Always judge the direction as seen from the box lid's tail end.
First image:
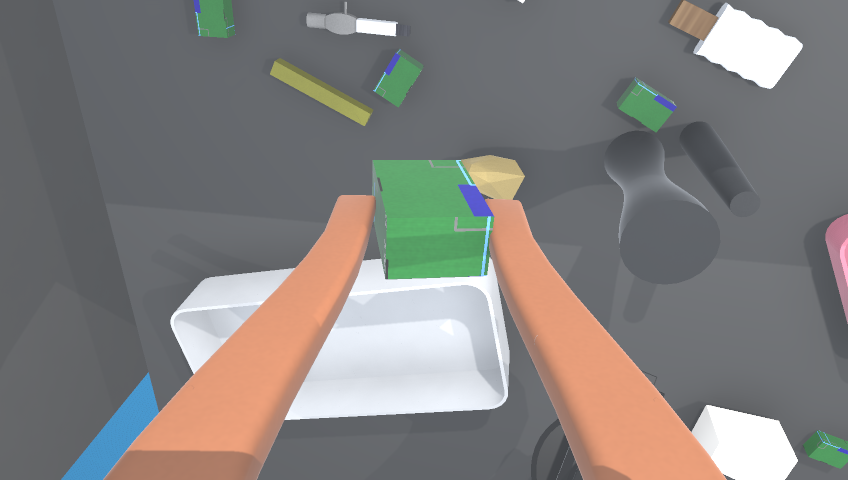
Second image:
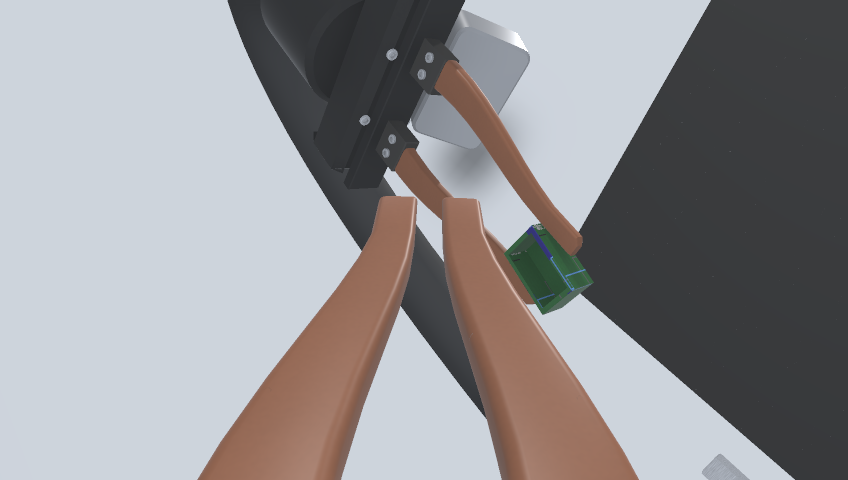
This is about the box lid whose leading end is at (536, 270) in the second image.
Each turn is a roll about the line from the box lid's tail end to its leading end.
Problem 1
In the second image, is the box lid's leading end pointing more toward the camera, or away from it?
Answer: Toward

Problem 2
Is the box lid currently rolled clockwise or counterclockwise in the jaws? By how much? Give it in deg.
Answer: Counterclockwise, 10°

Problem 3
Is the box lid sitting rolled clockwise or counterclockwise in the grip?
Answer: Counterclockwise
